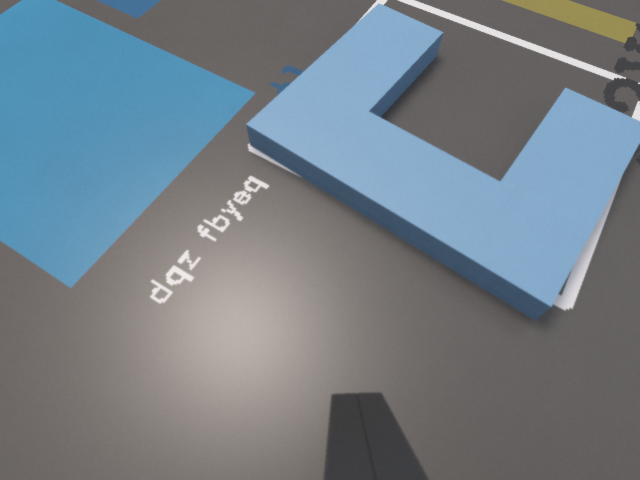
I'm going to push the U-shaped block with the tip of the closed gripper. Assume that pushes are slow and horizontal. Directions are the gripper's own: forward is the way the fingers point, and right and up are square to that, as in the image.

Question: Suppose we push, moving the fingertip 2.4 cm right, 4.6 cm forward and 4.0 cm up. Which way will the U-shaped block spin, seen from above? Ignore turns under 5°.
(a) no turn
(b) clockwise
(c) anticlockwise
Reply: a
